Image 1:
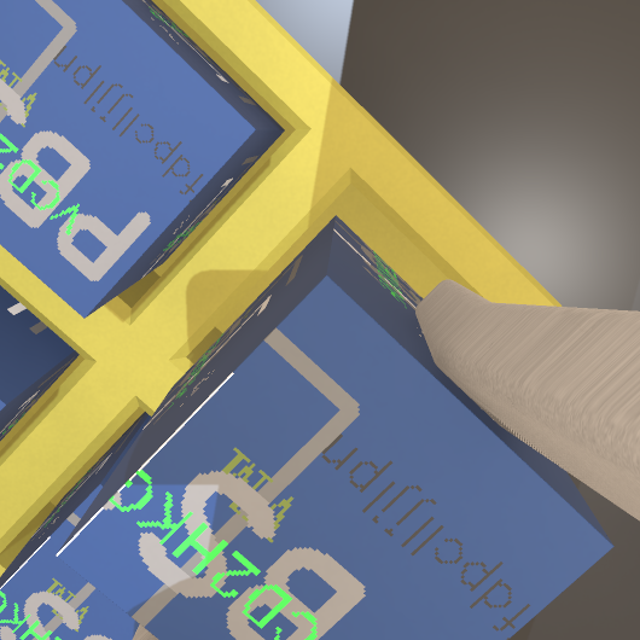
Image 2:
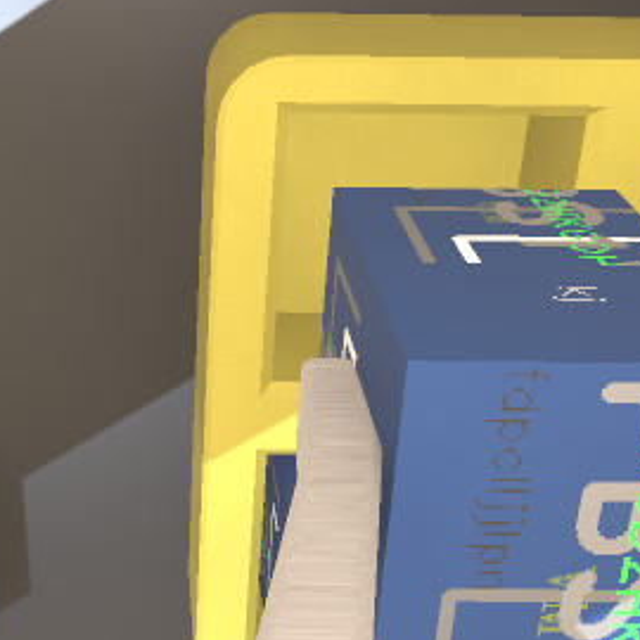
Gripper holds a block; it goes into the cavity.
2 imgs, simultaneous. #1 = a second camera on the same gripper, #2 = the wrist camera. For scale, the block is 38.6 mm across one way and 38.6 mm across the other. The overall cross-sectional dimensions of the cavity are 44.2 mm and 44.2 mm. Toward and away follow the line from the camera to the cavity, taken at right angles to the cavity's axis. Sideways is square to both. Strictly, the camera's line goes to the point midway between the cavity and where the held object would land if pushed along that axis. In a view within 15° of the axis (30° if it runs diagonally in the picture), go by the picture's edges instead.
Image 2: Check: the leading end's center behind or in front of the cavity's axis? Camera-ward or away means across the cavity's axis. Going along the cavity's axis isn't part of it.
Behind
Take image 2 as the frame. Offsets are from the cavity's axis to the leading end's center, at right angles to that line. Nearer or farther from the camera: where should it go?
nearer
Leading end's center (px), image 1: [339, 384]
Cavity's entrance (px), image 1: [354, 356]
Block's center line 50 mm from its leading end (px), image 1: [334, 523]
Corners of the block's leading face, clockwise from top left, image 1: [336, 214], [508, 380], [343, 538], [172, 387]
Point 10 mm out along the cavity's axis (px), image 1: [354, 371]
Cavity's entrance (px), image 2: [424, 260]
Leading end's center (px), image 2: [457, 319]
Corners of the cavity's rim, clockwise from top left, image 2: [290, 116], [591, 119], [545, 389], [272, 387]
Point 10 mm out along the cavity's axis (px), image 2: [437, 284]
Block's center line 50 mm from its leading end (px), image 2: [554, 498]
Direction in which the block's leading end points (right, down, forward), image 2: [-0.01, -0.47, 0.88]
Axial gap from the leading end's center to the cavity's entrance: 18.3 mm
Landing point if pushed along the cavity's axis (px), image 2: [431, 272]
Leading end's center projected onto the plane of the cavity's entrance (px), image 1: [341, 354]
